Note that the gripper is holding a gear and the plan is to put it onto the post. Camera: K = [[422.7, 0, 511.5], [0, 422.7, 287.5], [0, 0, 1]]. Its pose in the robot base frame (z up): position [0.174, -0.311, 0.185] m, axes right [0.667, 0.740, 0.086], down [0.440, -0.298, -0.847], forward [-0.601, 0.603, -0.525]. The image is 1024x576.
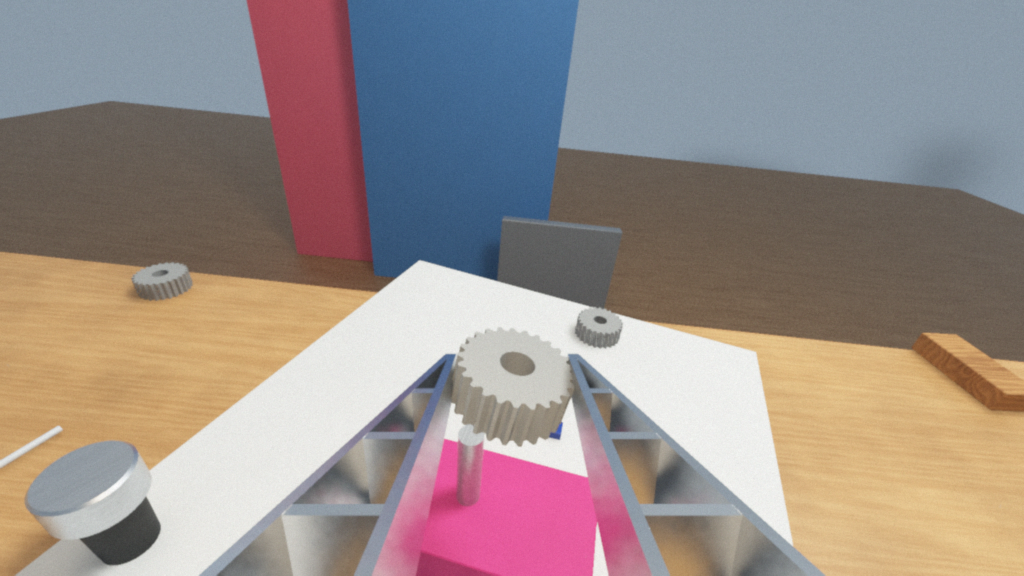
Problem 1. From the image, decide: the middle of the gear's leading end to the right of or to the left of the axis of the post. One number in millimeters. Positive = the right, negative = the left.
10.3
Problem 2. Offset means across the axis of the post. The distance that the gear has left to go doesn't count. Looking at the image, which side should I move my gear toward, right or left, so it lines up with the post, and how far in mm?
Left, 10.3 mm
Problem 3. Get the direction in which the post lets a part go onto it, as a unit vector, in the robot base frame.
[0.00, 0.00, -1.00]
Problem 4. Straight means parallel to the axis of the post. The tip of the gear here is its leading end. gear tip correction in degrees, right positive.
8
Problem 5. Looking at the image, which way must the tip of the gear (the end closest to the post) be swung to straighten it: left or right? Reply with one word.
right
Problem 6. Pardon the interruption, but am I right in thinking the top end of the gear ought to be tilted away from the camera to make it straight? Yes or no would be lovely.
No
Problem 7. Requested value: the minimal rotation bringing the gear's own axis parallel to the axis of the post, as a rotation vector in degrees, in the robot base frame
[7, -3, 0]
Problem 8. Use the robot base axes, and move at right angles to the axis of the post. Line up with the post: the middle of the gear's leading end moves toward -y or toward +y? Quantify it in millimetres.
+y, 3.2 mm
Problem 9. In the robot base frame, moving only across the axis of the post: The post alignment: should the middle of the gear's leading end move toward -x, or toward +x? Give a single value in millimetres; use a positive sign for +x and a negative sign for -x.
-18.6
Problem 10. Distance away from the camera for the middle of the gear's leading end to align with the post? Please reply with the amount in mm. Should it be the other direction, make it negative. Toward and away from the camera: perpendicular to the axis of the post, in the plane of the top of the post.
15.9
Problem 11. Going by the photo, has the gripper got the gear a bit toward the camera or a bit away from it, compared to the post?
A bit toward the camera, 15.9 mm.
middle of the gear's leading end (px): (507, 399)
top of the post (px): (471, 434)
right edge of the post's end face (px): (484, 435)
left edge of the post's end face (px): (458, 433)
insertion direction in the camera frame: [-0.09, 0.85, 0.52]
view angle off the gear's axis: 47 degrees
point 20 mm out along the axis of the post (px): (473, 394)
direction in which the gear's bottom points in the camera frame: [-0.22, 0.85, 0.48]
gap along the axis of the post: 35.6 mm
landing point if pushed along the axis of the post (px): (498, 476)
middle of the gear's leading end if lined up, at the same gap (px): (475, 358)
